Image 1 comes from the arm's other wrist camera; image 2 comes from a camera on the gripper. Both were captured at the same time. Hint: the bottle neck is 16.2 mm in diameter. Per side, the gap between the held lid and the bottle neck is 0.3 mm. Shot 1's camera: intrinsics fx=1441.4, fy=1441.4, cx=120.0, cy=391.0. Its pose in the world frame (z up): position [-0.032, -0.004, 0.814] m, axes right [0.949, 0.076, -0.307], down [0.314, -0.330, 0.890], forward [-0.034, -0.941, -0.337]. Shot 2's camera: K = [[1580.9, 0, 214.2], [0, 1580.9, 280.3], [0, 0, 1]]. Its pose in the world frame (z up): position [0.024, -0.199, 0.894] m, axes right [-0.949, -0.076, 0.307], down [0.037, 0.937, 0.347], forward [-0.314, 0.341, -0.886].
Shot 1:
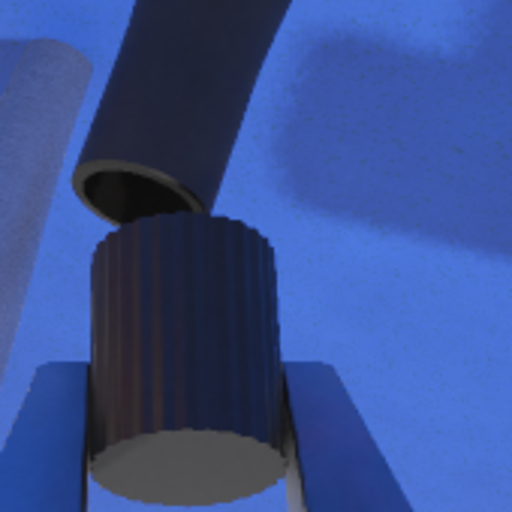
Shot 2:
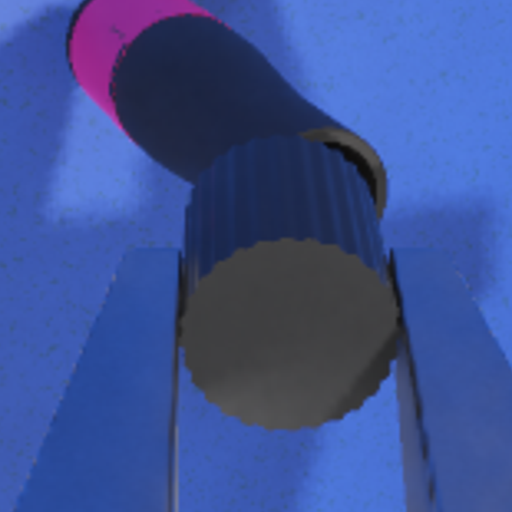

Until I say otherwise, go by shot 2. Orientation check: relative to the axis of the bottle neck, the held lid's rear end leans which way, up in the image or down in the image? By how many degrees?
5° down
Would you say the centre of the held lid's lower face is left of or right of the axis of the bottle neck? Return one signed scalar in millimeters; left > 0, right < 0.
7
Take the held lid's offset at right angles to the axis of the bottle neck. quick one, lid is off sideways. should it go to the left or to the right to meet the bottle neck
to the right
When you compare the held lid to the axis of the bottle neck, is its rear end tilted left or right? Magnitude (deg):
18° left
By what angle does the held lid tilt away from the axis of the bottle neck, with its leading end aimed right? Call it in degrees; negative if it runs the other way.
18
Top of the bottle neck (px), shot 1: (138, 203)
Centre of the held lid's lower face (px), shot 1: (183, 262)
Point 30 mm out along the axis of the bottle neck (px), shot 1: (52, 445)
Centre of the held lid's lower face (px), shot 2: (279, 224)
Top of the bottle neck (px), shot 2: (321, 199)
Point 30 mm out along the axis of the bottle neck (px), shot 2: (439, 297)
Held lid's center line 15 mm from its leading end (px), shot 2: (285, 288)
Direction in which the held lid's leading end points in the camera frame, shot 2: [0.00, -0.45, 0.89]
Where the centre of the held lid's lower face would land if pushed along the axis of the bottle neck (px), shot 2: (262, 208)
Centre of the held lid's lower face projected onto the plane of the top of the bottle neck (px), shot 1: (197, 219)
